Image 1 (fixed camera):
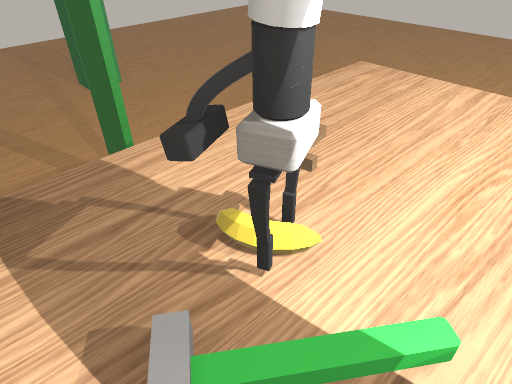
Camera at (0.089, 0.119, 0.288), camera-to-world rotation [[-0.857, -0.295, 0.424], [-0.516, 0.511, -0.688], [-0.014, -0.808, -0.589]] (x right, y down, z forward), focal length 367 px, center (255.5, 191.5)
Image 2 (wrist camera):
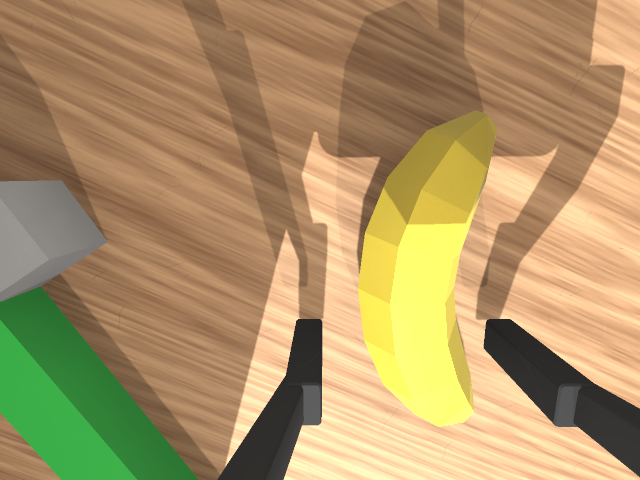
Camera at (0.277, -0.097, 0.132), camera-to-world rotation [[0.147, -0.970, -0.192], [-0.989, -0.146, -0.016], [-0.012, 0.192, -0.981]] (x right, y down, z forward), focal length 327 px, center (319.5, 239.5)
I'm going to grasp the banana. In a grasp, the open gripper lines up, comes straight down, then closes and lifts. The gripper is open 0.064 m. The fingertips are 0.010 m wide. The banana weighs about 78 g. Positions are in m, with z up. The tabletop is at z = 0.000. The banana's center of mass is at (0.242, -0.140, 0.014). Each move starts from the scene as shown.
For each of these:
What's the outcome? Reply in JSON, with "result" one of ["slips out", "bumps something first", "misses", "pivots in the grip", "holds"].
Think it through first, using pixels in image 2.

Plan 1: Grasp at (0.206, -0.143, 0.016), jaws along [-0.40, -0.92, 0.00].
Open fingertips: (344, 336) and (479, 415)
Their height above the table: 0.016 m
Way in: clear.
The fingers overlap it by 0.014 m from their tips.
They meet a corner or a slope.
That's too steep for friction to hold.
Answer: {"result": "slips out"}

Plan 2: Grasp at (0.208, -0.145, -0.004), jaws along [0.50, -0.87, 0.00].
Open fingertips: (340, 368) and (475, 321)
Their height above the table: -0.004 m
Way in: a finger hits the table at (478, 312).
Answer: {"result": "bumps something first"}
